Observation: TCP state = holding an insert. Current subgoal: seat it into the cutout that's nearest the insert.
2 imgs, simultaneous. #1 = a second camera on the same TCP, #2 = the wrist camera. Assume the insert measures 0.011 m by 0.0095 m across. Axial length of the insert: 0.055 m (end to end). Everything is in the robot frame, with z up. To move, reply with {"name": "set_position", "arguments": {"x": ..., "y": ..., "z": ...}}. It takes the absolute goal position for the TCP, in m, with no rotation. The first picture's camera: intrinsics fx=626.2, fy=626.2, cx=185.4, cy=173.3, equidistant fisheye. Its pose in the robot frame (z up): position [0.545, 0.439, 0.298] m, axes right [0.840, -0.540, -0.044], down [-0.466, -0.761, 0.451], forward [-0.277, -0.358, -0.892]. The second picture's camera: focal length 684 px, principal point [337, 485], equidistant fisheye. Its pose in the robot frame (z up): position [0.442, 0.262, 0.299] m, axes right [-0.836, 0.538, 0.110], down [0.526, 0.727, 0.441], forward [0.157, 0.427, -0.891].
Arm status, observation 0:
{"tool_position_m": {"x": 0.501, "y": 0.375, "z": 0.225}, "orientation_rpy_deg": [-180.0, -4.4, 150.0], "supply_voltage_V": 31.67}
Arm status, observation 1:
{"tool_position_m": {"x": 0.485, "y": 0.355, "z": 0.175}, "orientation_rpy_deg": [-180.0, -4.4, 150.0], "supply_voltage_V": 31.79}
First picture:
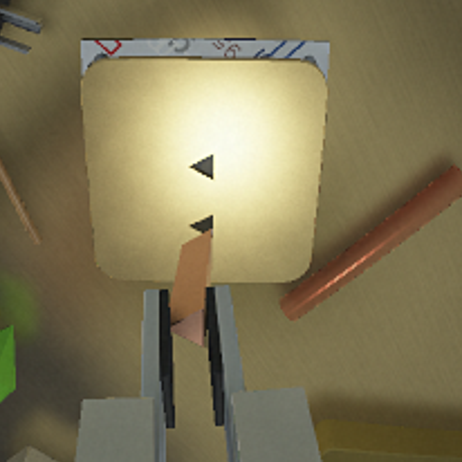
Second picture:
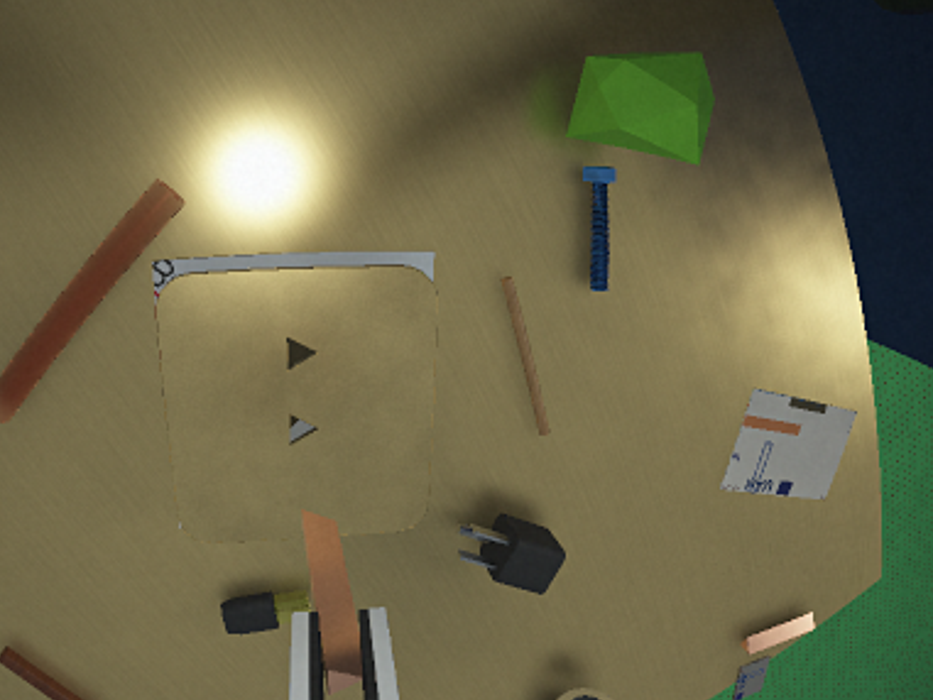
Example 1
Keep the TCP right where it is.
{"name": "set_position", "arguments": {"x": 0.485, "y": 0.355, "z": 0.175}}
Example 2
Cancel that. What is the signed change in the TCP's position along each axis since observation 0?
{"x": -0.016, "y": -0.020, "z": -0.050}
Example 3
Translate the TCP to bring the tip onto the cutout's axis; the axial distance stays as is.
{"name": "set_position", "arguments": {"x": 0.483, "y": 0.352, "z": 0.175}}
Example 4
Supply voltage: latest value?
31.79 V
